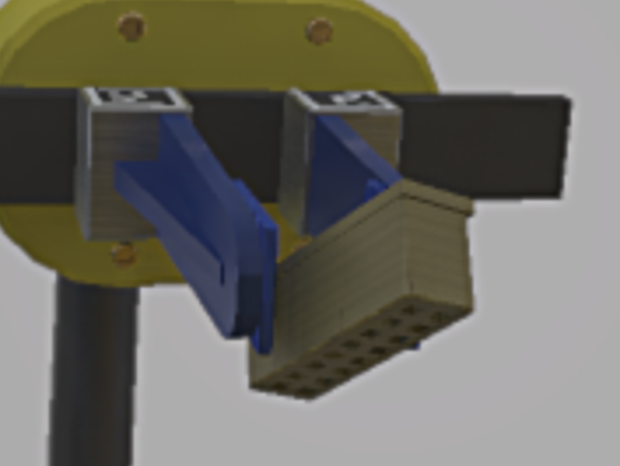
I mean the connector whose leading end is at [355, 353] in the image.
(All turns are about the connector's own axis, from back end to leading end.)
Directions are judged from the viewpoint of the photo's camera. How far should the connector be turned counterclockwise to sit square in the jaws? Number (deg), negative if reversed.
21

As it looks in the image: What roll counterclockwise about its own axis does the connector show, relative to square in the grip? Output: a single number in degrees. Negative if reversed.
-21

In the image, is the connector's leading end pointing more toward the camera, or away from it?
toward
